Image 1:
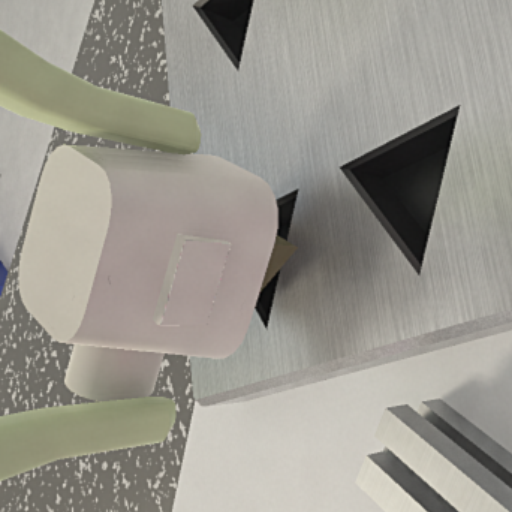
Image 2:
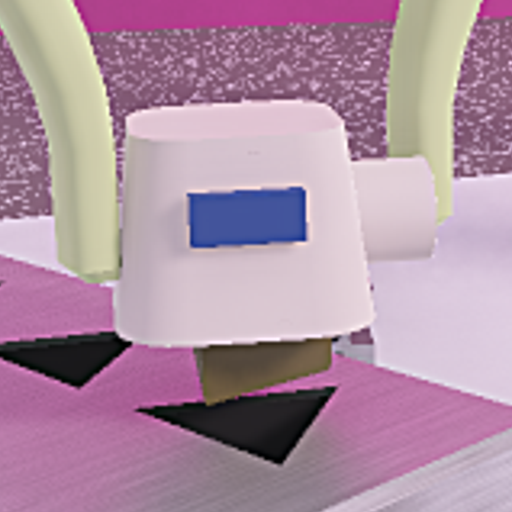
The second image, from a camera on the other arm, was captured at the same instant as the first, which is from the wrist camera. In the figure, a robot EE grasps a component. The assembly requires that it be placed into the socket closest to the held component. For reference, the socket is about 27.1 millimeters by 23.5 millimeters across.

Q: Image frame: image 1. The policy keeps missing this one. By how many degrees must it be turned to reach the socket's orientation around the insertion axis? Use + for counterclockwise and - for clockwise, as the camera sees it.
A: 37°
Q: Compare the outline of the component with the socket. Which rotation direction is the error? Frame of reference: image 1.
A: Clockwise
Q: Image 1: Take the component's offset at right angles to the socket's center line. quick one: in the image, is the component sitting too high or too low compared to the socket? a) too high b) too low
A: b
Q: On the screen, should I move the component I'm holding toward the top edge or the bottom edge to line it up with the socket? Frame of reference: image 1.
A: top
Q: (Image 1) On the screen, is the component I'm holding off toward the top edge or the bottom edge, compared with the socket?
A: bottom
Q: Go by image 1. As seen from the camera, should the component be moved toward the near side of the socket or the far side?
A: far
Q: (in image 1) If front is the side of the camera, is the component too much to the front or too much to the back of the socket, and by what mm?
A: Too much to the front, 6 mm.
